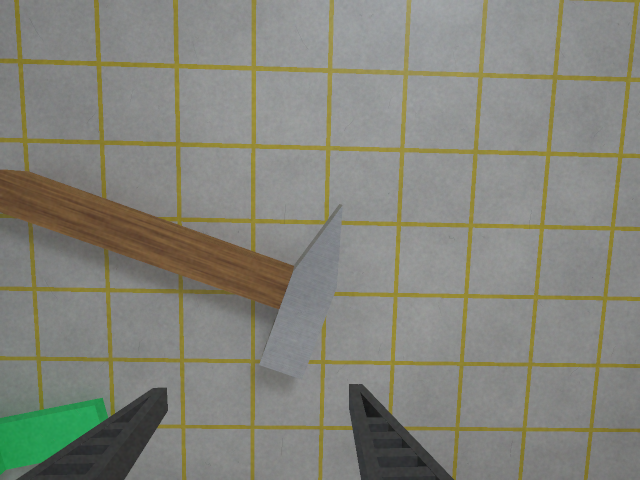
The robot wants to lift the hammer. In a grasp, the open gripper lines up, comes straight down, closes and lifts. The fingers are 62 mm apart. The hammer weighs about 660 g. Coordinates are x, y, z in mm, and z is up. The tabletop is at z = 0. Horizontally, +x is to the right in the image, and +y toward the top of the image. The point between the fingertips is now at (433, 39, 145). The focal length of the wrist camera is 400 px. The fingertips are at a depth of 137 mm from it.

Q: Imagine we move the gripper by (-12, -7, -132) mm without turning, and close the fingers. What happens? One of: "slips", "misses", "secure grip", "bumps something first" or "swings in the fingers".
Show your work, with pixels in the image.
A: Open fingertips: (220, 307) and (313, 306)
Their height above the table: 13 mm
Way in: a finger hits the hammer at (320, 307).
Answer: bumps something first
